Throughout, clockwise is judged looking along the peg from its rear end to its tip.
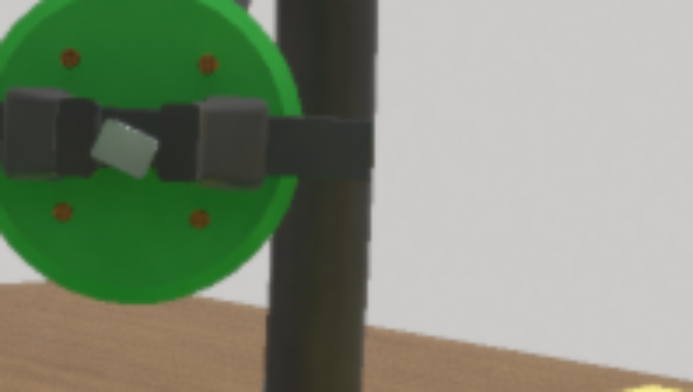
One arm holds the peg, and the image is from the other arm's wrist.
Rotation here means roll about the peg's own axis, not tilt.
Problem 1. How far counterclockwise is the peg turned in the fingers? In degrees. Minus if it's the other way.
22.1
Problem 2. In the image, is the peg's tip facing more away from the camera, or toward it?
Toward
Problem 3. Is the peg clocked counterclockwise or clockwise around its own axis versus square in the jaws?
Counterclockwise
